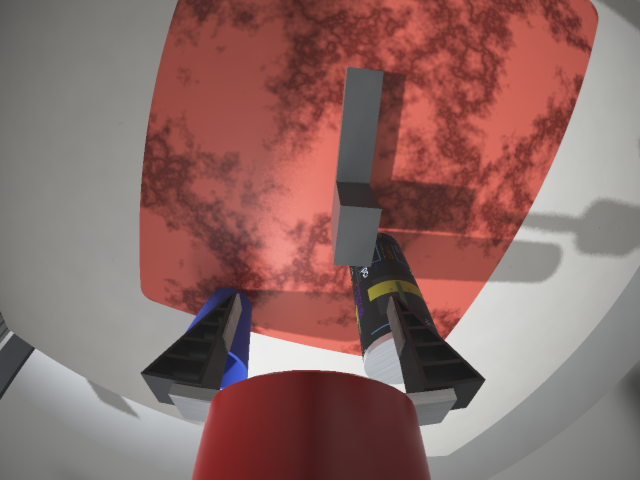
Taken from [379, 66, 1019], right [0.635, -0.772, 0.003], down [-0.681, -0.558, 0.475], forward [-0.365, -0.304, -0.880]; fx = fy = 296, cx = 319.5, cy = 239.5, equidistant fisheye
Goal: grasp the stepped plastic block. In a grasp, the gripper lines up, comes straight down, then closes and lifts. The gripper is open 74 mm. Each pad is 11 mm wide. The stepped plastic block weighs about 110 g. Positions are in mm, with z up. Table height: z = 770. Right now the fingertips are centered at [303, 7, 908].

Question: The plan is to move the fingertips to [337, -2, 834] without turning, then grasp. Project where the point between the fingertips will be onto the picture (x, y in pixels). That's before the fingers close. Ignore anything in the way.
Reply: [358, 209]

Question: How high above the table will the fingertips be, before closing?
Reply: 64 mm

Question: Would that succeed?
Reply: Yes.
